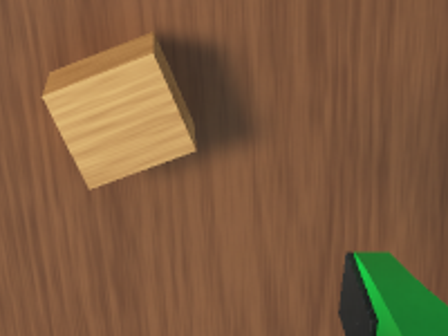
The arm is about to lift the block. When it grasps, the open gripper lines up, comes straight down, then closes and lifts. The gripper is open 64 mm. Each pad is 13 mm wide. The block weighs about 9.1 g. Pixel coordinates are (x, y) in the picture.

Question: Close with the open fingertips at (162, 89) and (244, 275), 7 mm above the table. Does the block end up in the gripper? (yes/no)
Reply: no
